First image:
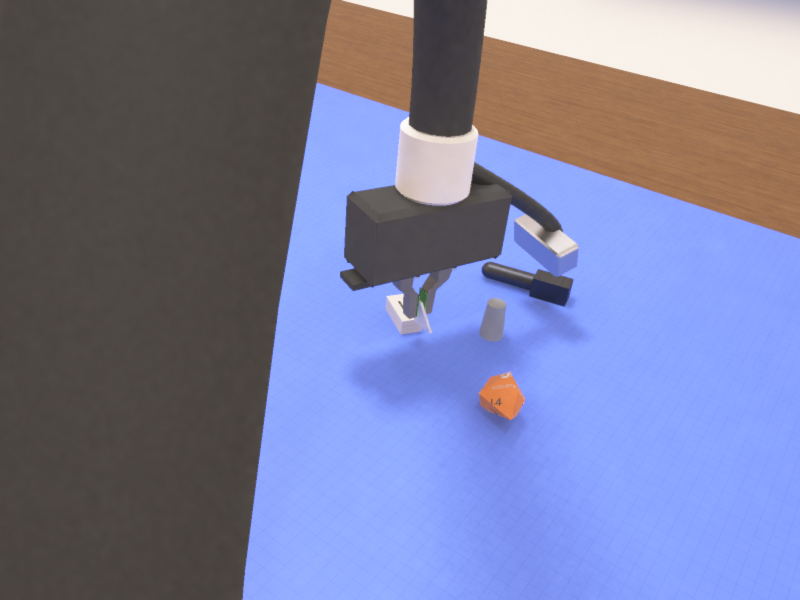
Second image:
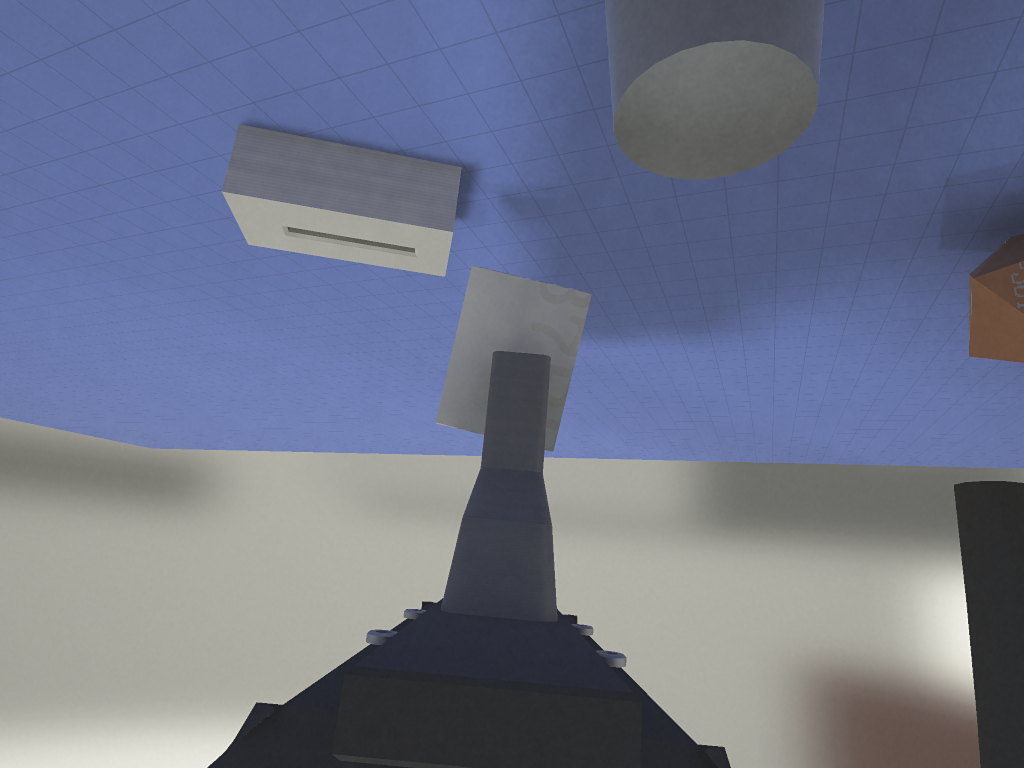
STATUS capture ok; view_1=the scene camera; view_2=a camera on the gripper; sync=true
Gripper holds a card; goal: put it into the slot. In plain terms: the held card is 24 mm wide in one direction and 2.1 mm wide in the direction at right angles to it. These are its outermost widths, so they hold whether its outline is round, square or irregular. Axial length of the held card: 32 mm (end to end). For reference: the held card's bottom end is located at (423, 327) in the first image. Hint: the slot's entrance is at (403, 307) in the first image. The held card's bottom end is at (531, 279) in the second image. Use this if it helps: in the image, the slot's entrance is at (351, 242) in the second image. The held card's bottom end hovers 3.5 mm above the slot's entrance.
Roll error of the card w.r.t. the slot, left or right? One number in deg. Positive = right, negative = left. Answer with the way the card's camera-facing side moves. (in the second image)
-10

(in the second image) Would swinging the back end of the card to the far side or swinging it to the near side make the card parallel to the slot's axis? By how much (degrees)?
20° to the near side

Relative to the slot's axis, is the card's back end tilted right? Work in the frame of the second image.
no

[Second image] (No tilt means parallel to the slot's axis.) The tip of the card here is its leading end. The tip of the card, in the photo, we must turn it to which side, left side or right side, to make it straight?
left

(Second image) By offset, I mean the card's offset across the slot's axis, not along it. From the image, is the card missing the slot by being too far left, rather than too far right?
No
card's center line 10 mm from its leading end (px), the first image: (420, 318)
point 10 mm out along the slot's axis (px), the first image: (404, 298)
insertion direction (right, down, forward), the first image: [-0.09, 0.83, 0.55]
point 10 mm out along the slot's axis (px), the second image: (343, 289)
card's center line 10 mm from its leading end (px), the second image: (520, 329)
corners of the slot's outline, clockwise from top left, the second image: (285, 228), (414, 249), (414, 255), (288, 234)
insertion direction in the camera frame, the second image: [0.09, -0.96, 0.27]
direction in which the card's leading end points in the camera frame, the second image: [0.23, -0.97, -0.05]
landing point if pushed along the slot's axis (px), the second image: (533, 263)
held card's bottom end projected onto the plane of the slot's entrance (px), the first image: (423, 330)
